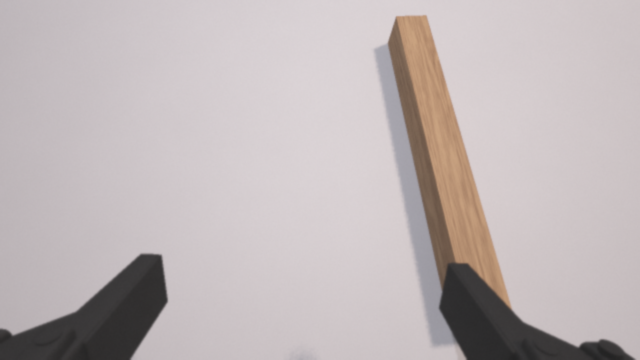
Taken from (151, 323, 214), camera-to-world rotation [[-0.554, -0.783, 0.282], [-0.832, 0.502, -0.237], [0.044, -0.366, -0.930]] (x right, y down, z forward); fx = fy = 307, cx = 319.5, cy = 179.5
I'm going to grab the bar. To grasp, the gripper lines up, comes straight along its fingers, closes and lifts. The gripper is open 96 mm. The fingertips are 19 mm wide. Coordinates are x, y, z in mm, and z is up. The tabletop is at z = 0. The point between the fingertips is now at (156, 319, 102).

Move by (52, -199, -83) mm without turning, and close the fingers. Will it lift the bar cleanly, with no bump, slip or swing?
No.

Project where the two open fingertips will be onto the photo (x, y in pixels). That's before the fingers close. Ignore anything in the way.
(421, 84) and (539, 89)

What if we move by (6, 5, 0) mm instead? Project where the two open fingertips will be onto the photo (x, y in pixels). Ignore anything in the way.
(144, 271) and (421, 278)

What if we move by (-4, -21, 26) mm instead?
(205, 241) and (546, 251)
